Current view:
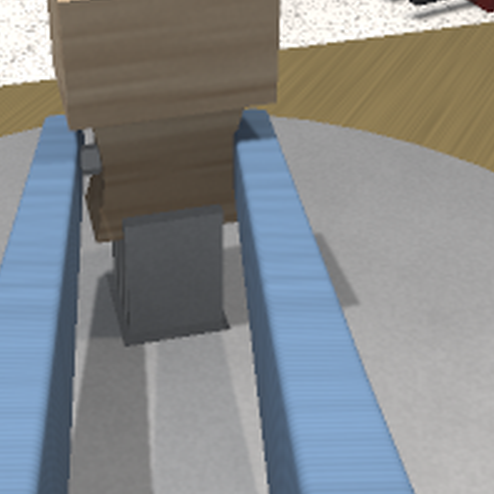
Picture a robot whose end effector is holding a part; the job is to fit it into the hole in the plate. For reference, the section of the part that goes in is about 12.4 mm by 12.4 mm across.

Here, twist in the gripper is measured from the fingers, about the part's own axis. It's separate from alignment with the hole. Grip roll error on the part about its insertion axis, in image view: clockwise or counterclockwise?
counterclockwise
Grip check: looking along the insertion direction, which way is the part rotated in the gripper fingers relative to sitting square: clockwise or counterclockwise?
Counterclockwise
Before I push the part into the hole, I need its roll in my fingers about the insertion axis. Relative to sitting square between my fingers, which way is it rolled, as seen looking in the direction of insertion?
Counterclockwise
